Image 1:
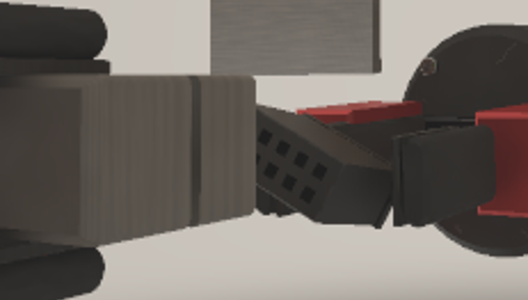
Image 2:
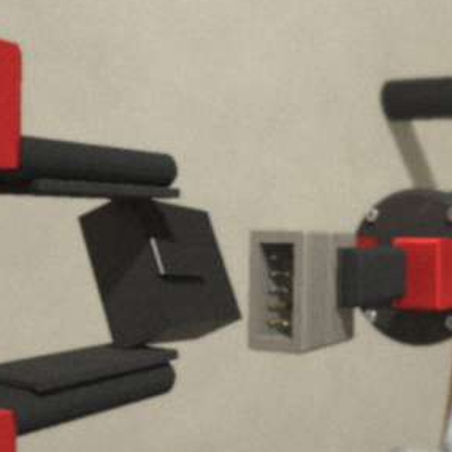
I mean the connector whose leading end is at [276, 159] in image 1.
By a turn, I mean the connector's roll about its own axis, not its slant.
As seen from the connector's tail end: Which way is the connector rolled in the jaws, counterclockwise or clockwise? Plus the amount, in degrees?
24 degrees counterclockwise

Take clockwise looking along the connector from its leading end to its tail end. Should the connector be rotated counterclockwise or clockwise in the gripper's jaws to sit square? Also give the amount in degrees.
24 degrees counterclockwise

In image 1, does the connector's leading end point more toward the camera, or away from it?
Toward

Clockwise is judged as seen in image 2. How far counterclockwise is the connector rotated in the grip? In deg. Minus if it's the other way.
24

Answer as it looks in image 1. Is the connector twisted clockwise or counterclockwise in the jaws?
Clockwise
